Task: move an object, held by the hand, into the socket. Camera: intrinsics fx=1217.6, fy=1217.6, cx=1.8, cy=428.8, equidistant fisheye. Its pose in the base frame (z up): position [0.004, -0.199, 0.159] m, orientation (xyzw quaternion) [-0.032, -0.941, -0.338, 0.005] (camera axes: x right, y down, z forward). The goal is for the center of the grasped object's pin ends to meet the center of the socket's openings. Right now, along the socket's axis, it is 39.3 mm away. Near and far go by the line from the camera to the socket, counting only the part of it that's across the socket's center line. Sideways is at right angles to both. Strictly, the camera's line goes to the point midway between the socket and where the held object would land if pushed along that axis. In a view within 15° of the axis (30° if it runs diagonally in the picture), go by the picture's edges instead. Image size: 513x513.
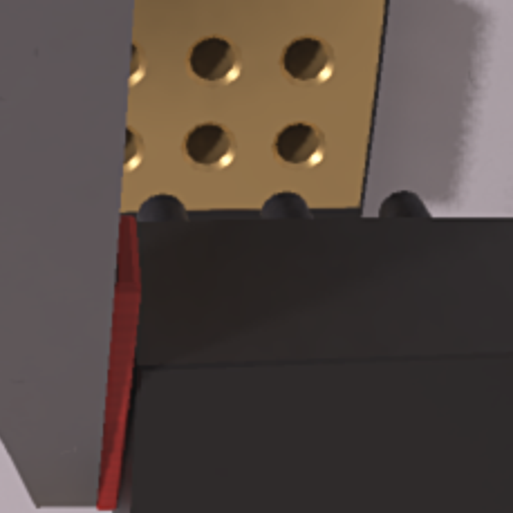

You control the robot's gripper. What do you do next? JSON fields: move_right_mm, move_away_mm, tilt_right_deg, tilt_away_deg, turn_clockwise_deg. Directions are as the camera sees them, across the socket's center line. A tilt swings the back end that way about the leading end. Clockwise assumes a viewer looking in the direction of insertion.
{"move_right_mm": 0.1, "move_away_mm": 0.5, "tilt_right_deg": 0, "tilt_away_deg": 0, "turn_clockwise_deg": 0}
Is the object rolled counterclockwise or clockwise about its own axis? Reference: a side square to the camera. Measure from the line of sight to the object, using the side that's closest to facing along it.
Clockwise
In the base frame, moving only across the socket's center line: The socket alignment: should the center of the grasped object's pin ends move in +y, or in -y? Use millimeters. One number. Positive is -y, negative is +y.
0
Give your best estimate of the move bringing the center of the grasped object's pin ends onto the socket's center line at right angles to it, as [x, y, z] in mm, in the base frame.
[-0.3, 0.4, 0.0]
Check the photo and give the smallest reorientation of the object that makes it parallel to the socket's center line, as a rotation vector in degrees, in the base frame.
[0, 0, 0]
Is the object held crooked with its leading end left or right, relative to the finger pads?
Left
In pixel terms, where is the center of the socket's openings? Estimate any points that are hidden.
(211, 104)
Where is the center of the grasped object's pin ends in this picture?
(278, 265)
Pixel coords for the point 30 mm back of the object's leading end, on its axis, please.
(355, 465)
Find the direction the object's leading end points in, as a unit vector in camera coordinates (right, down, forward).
[-0.03, -0.64, 0.77]
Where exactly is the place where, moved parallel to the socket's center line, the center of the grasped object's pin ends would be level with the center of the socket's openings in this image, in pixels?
(209, 102)
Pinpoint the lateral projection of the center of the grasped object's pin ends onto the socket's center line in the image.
(280, 268)
